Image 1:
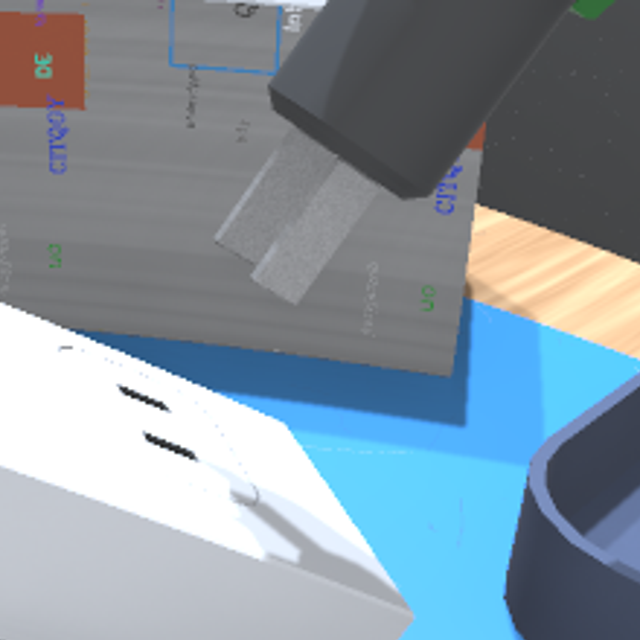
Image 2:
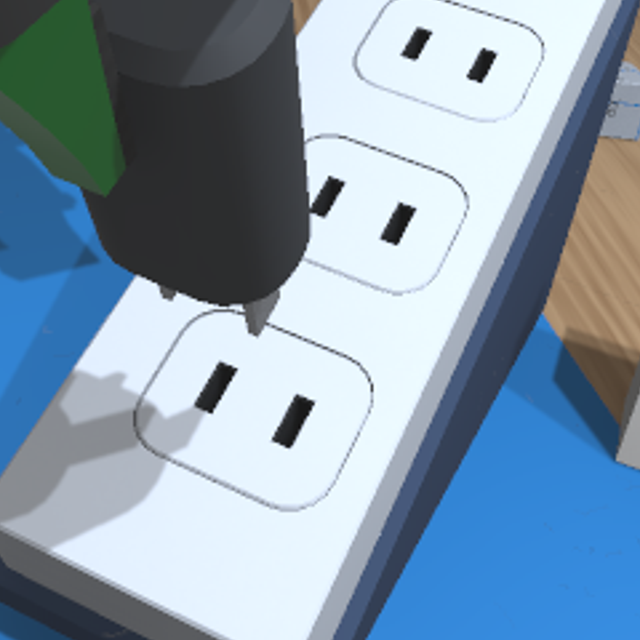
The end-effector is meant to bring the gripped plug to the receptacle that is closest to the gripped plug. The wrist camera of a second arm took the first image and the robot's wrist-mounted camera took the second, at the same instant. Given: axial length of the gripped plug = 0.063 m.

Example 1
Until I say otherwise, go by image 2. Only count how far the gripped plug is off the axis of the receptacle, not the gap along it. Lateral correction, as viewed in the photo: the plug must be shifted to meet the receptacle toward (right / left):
Right
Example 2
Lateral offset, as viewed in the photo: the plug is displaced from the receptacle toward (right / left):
Left
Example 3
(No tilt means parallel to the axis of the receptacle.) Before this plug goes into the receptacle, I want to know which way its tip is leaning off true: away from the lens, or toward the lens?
Away from the lens
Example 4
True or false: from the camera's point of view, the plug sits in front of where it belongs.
False
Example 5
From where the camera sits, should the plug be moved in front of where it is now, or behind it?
in front
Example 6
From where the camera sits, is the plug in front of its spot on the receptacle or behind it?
behind
